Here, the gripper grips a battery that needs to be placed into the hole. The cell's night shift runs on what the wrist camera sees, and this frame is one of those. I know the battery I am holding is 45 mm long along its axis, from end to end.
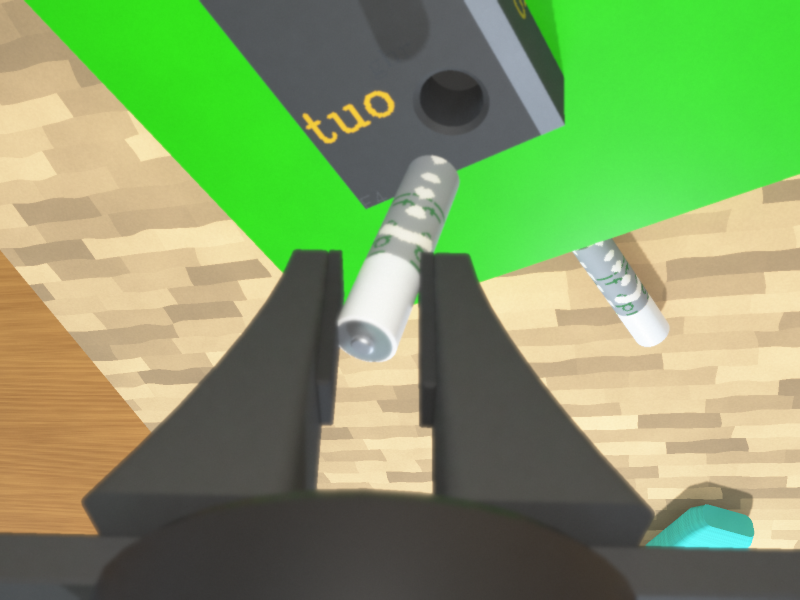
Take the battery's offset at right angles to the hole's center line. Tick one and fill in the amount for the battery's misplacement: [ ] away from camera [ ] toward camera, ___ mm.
Away from camera, 9 mm

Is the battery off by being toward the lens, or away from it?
Away from the lens, 9 mm.

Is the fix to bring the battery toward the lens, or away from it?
Toward the lens, 9 mm.

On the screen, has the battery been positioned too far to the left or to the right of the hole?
It has been positioned too far to the left.

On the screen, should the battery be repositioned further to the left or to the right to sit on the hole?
It should be repositioned further to the right.

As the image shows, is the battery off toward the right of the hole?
No

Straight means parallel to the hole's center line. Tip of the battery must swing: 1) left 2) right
1

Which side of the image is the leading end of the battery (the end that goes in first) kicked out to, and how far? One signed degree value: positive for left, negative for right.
-8.2°

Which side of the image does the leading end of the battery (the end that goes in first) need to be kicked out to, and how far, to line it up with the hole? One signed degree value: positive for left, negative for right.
8.2°
